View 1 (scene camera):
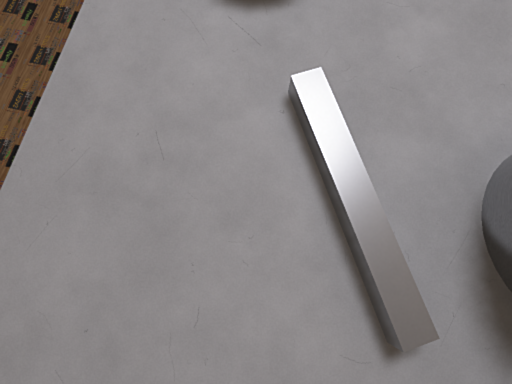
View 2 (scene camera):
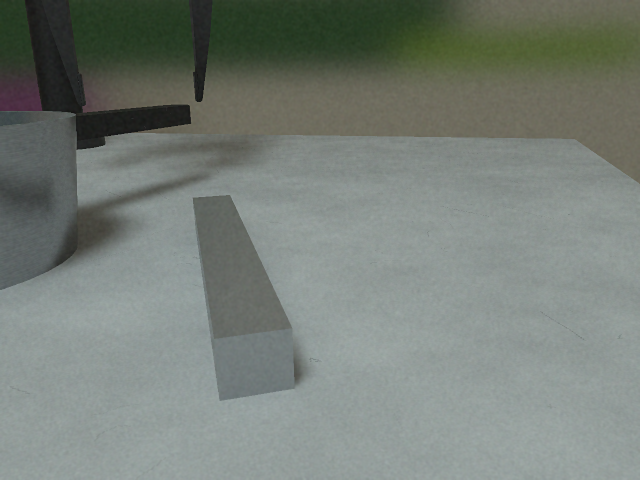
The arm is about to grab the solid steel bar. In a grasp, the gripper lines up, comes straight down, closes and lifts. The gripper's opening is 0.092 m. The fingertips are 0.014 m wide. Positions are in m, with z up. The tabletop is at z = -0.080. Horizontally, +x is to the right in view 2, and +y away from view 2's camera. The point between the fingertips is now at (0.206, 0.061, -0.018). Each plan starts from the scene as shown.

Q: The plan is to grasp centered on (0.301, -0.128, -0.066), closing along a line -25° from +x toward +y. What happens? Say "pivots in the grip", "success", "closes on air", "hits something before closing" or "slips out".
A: pivots in the grip

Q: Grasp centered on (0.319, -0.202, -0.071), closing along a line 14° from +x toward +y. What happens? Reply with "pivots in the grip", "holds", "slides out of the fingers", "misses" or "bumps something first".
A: holds

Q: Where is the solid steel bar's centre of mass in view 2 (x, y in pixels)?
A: (226, 261)

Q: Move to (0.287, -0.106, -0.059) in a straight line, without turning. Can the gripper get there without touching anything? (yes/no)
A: no

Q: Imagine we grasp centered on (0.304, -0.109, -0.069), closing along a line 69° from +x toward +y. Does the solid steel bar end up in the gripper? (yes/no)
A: no

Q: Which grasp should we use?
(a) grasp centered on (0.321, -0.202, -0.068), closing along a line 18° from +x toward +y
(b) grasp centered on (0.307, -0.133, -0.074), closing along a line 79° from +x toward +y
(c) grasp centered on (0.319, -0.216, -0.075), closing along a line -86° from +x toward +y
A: (a)
